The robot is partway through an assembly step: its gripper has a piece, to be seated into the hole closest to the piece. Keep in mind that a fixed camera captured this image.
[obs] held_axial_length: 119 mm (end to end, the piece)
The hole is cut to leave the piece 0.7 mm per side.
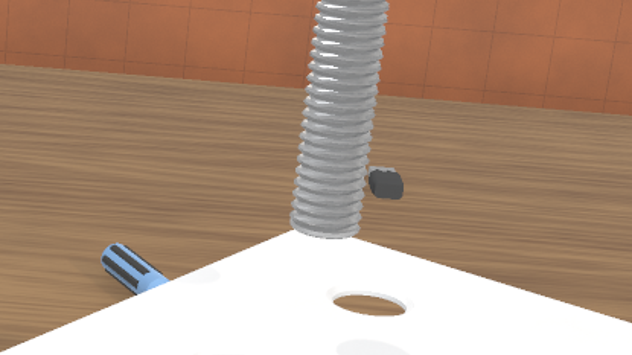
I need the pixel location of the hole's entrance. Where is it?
(370, 299)
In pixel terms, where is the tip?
(323, 227)
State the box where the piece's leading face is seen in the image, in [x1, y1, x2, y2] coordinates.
[291, 217, 356, 239]
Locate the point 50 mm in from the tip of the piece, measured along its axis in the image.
(346, 54)
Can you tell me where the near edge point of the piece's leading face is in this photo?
(322, 238)
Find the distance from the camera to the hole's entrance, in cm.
54.9 cm
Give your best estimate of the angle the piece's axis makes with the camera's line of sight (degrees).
71°
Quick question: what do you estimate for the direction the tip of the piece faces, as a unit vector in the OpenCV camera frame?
[-0.07, 0.94, 0.34]
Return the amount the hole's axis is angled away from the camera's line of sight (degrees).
69°
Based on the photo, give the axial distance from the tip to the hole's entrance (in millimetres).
24 mm
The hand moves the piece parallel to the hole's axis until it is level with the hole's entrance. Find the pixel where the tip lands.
(313, 308)
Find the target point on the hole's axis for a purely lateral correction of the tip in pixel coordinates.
(381, 219)
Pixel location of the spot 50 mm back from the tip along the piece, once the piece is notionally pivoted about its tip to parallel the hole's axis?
(346, 54)
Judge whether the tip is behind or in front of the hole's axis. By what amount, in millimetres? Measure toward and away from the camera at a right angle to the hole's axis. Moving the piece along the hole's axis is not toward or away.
in front, 14 mm
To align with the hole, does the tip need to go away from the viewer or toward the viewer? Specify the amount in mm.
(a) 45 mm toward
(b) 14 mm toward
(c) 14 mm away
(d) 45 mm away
c
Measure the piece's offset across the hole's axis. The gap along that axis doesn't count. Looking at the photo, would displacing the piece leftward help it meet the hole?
No
